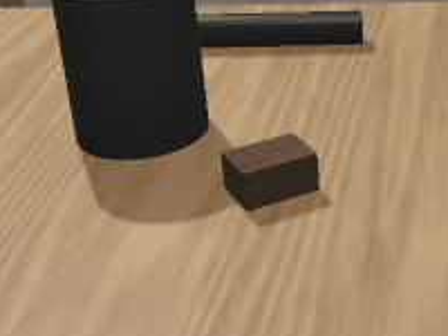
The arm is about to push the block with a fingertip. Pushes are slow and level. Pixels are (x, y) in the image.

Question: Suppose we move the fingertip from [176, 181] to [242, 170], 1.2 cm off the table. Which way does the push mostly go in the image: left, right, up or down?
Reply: right

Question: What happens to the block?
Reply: It slides along with almost no turn.
